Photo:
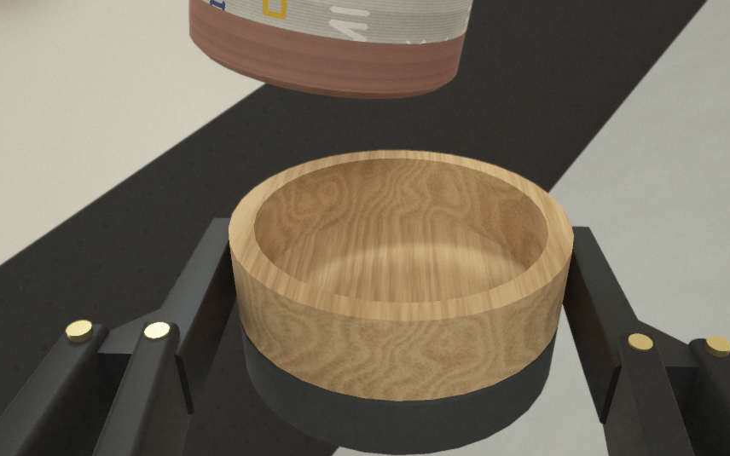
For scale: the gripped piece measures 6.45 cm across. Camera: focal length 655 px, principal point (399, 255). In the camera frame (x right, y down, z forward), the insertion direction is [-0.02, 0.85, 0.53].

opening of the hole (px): (401, 217)
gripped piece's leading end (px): (326, 53)
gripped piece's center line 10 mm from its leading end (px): (331, 11)
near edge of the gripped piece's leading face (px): (320, 94)
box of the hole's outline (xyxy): [254, 158, 548, 302]
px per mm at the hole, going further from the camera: 2.0
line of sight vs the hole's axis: 61°
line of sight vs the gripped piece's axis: 74°
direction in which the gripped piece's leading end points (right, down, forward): [-0.17, 0.83, 0.53]
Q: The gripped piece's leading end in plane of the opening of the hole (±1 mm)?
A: no
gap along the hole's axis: 33.6 mm
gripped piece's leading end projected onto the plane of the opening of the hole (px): (331, 178)
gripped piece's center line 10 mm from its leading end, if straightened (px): (325, 10)
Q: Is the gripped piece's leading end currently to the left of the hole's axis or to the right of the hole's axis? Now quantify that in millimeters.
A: 17.9 mm left
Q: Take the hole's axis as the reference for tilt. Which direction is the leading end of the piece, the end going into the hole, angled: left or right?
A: left
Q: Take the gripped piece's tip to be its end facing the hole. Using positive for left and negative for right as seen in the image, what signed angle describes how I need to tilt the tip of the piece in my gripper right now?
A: -8°
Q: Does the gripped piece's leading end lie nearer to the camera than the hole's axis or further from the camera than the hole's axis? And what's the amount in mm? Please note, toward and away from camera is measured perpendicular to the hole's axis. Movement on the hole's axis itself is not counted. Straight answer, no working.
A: 22.3 mm further
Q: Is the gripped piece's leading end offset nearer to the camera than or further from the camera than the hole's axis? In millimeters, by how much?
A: 22.3 mm further
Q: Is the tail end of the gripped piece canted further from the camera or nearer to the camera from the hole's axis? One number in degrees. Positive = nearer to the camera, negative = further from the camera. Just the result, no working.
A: 1
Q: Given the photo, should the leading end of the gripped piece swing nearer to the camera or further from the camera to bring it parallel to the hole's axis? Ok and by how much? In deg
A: 1° nearer
